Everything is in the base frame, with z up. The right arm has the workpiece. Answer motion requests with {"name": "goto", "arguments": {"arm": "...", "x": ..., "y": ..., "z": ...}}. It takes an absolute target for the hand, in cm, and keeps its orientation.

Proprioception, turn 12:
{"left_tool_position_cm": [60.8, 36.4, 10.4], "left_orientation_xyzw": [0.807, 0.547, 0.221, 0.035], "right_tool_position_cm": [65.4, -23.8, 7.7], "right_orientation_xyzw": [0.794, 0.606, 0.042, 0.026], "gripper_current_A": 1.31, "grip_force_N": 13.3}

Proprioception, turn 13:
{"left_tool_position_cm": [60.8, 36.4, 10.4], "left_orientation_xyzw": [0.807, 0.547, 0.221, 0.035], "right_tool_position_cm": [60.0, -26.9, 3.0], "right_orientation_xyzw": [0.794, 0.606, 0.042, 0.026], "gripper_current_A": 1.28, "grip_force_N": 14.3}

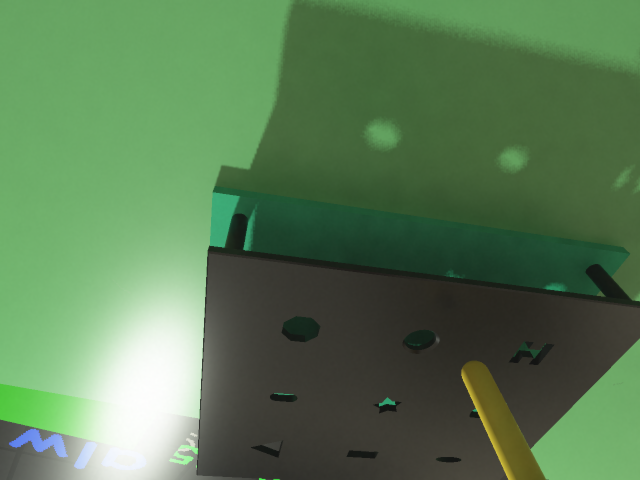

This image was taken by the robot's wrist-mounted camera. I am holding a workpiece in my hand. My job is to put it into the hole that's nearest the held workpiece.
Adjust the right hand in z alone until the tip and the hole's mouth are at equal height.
{"name": "goto", "arguments": {"arm": "right", "x": 60.0, "y": -26.9, "z": 1.9}}
